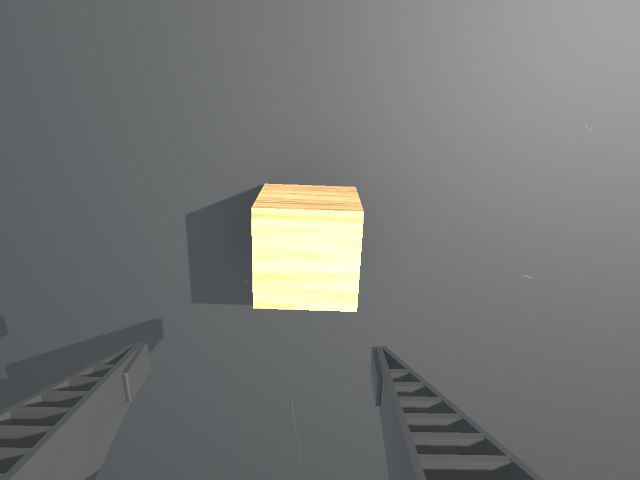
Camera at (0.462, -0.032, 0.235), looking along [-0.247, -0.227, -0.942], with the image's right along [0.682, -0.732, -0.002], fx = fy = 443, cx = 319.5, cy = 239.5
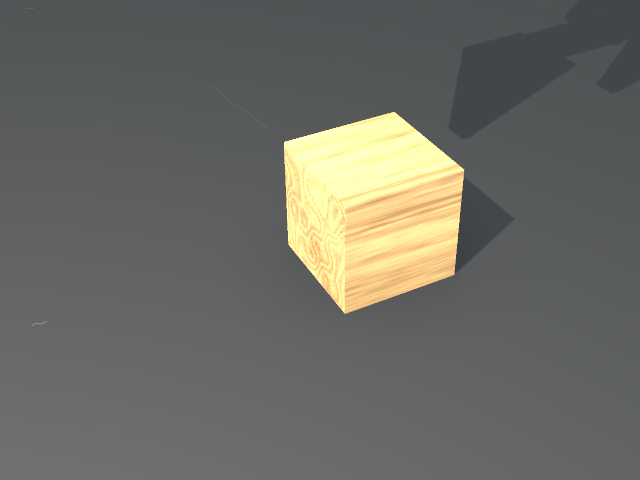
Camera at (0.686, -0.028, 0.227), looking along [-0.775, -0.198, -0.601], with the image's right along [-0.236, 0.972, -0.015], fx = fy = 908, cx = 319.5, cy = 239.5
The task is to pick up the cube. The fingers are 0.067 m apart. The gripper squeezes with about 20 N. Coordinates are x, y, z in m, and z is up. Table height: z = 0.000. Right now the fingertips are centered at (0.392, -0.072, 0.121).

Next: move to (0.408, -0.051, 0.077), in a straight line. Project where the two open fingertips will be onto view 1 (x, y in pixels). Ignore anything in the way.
(170, 228) and (349, 232)

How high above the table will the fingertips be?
0.077 m

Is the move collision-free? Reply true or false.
true

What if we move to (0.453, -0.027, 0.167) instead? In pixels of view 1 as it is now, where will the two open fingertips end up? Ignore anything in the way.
(24, 96) and (482, 105)

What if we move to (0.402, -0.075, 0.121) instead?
(176, 340) and (401, 344)

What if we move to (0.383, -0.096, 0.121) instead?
(193, 415) and (402, 419)
